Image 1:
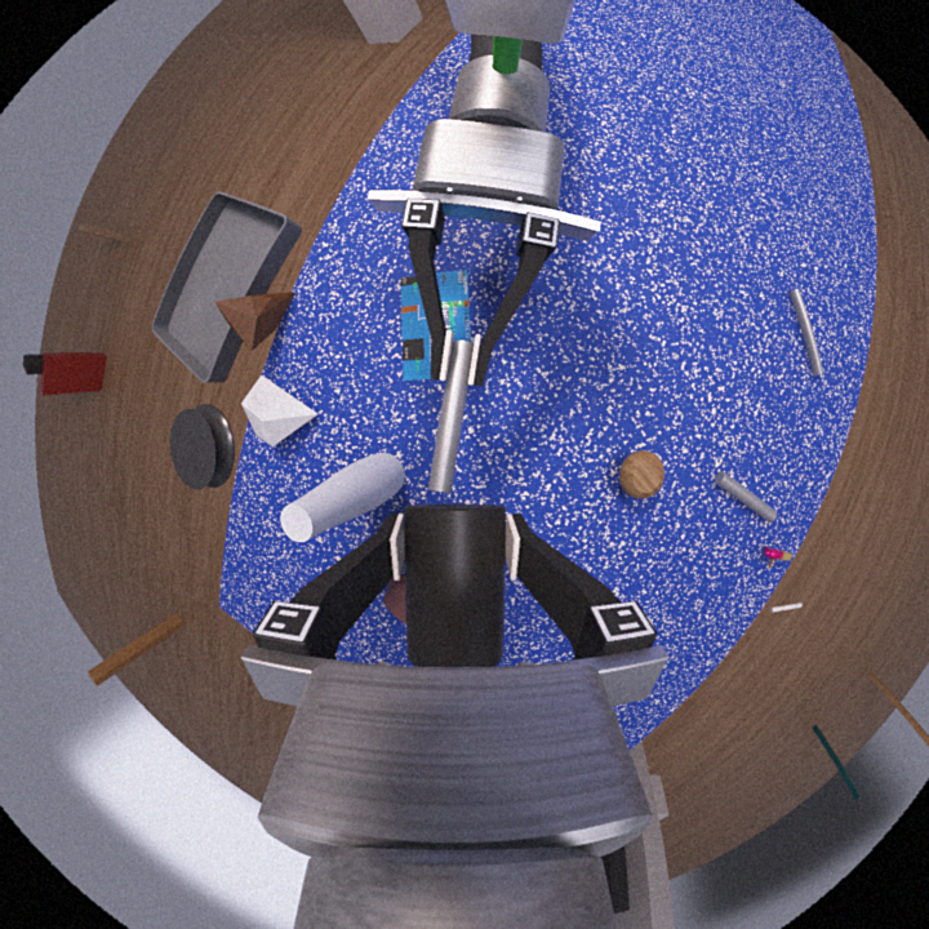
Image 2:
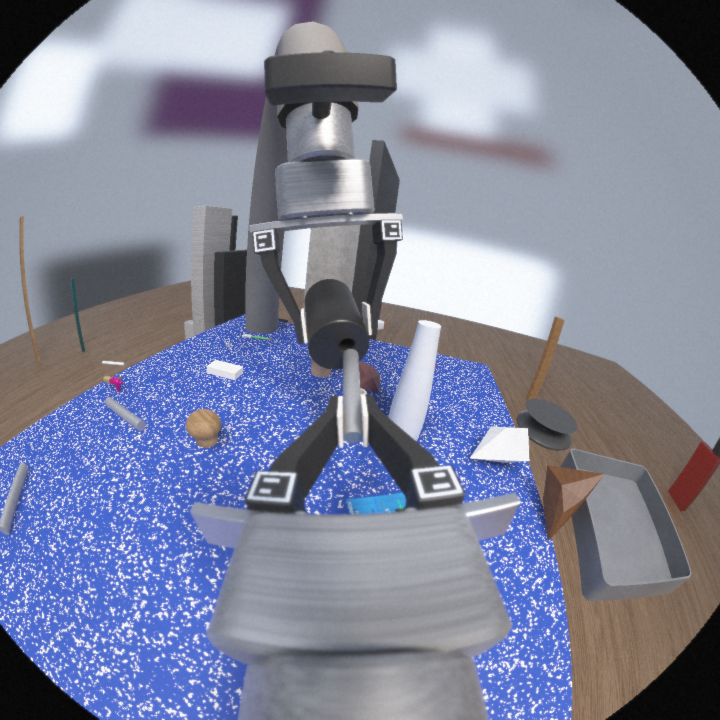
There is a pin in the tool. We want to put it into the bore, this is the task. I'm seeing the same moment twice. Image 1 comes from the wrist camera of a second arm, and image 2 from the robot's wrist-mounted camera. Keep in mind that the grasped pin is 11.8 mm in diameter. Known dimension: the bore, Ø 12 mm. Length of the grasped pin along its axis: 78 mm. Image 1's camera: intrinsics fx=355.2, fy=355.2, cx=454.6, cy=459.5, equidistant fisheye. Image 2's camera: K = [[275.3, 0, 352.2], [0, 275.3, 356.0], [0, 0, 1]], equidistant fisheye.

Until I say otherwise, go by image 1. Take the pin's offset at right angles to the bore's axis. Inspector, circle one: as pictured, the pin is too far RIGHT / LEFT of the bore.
Left
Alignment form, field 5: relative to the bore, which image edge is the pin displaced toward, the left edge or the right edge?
Left edge
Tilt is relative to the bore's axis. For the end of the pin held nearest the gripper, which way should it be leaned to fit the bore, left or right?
left
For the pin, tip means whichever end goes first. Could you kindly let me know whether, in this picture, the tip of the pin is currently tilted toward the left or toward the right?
The tip is tilted toward the left.
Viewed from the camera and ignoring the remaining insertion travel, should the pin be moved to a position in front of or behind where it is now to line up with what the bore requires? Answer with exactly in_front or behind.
in_front
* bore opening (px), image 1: (442,505)
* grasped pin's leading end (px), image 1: (439,491)
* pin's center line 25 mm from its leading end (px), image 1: (447,441)
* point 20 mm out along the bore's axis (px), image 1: (442,465)
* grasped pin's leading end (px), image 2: (350,354)
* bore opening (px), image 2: (347,345)
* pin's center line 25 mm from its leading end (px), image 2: (351,376)
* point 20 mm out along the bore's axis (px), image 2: (351,361)
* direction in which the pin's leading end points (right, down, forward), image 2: [-0.02, -0.62, 0.78]
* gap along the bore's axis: 7.4 mm
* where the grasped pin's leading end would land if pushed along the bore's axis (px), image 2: (349,349)
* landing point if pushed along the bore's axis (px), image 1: (439,505)
